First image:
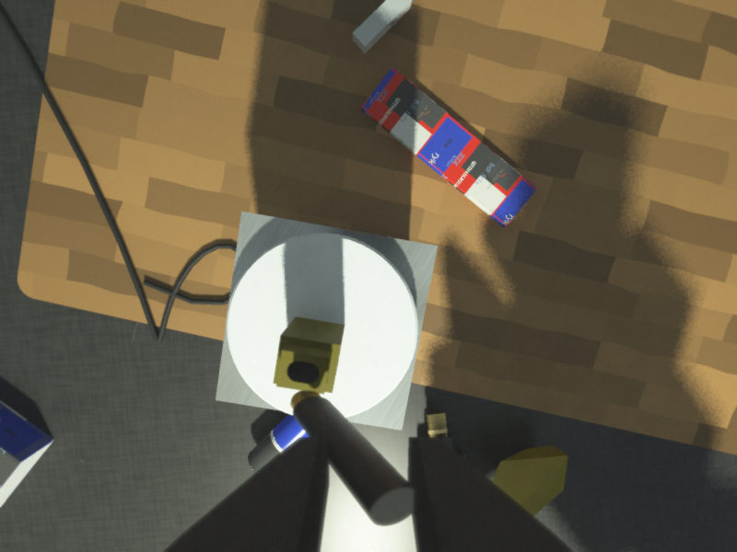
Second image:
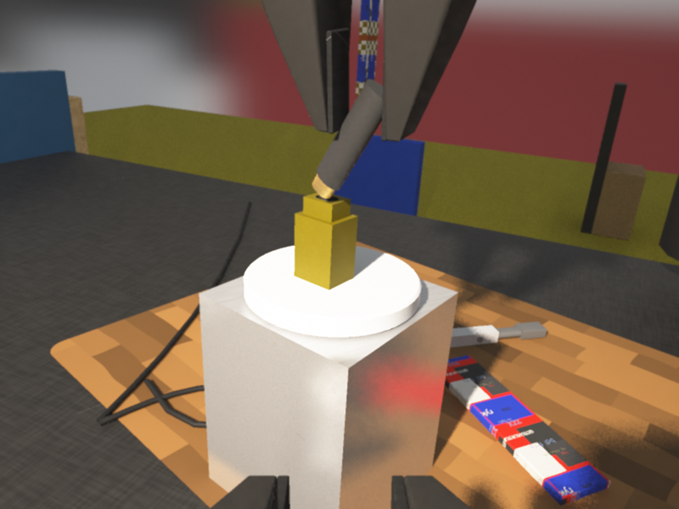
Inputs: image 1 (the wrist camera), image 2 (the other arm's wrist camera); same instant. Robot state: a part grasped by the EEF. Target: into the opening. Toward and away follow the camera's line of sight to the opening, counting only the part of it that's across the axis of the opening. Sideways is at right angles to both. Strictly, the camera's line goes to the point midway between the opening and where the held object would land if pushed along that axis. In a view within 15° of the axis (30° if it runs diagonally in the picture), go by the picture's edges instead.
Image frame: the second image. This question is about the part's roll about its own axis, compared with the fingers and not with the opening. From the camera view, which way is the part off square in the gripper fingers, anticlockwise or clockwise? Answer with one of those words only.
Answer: clockwise

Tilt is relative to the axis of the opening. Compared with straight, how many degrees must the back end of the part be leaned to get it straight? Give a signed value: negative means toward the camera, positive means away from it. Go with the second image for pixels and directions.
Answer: +22°

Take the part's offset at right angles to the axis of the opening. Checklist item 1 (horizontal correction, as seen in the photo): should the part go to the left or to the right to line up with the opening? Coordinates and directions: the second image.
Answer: Right

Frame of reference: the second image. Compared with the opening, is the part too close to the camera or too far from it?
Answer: Too close

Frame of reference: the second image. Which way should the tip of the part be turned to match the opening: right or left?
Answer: Right

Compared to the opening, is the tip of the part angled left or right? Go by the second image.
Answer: Left.

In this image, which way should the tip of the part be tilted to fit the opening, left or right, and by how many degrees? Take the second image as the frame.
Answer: Right, 24 degrees

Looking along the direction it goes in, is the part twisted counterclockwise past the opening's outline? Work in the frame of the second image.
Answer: No.

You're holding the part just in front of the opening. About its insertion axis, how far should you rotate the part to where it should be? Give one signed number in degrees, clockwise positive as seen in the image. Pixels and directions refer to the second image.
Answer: -5°
